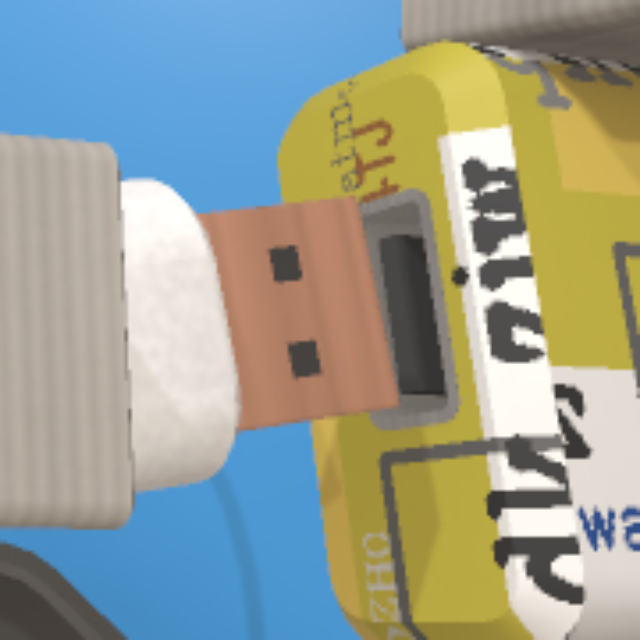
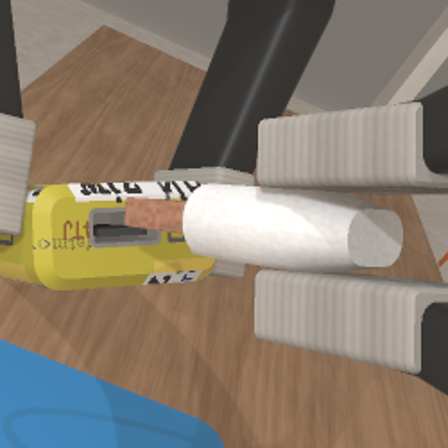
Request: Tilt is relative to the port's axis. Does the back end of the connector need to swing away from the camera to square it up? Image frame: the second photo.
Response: No

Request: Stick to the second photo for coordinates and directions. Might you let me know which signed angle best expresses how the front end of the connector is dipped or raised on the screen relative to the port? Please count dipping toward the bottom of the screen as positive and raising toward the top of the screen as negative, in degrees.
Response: -3°

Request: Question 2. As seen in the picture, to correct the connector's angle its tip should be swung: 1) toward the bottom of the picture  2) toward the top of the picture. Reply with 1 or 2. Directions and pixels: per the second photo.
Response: 1

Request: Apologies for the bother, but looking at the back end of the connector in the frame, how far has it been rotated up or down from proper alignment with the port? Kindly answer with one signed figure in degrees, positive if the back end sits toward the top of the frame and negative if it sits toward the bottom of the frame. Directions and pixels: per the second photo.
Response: -3°

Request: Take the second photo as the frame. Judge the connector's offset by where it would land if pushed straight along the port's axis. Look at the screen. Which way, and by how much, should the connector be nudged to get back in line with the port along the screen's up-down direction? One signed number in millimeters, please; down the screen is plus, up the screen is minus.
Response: +2.4 mm

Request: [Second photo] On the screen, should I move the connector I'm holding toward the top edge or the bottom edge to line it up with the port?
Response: bottom

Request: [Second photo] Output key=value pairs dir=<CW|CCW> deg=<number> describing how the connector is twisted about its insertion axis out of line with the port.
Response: dir=CW deg=5

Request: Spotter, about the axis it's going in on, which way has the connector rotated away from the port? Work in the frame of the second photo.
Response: Clockwise
